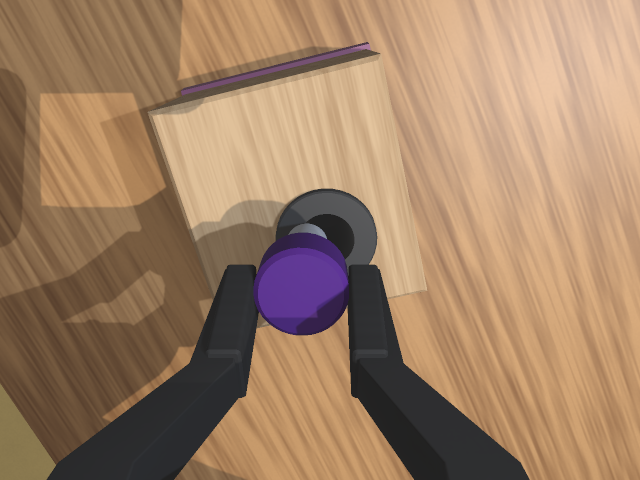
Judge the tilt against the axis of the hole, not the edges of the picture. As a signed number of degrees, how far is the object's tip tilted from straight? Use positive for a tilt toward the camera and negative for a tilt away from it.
-2.0°

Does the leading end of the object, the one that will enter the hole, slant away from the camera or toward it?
away

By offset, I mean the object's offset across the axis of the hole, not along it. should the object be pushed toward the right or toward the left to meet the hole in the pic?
toward the right

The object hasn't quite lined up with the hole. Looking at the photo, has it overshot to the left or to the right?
It has overshot to the left.

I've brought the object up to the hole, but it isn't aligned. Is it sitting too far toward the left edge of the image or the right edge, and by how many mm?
The left edge, 4.8 mm
